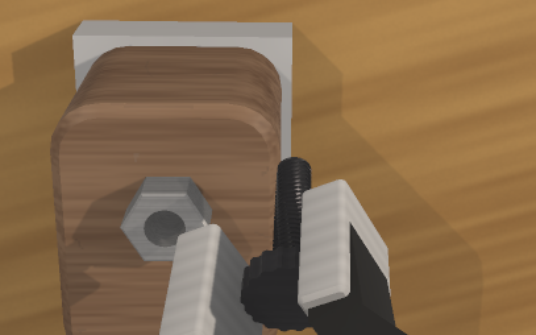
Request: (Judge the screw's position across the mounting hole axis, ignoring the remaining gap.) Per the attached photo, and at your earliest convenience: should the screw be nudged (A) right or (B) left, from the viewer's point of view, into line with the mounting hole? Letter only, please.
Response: B
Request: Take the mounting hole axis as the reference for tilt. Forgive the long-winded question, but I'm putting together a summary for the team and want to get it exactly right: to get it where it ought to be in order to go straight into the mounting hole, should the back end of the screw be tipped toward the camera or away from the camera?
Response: Toward
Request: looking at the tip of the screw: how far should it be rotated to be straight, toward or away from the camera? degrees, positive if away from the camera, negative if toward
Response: +17°
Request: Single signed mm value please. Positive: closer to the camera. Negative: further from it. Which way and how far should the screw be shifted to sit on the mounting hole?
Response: -14.5
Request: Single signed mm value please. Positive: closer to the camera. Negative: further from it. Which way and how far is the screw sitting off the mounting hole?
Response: 14.5
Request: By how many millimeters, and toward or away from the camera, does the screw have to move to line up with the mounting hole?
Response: 14.5 mm away from the camera.
